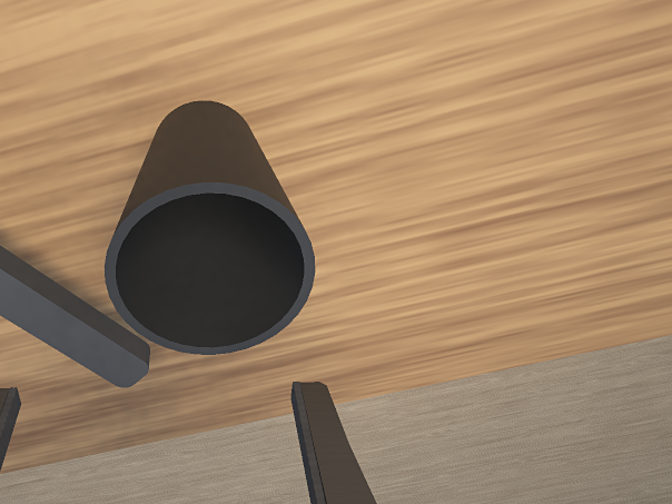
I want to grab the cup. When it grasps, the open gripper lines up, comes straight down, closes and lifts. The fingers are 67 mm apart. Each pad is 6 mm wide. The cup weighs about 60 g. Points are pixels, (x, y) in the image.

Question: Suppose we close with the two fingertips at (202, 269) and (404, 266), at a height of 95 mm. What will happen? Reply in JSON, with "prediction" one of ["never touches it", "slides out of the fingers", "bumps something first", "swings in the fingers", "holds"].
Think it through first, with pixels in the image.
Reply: Way in: clear.
The fingers overlap it by 6 mm from their tips.
Width at the pads: 4 mm
Once gripped, the pads press on it about 5° from head-on.
Weight: about 60 g
Center of mass: (206, 200), 31 mm horizontally from the middle of where it's gripped
The pads can hold that.
Answer: {"prediction": "holds"}
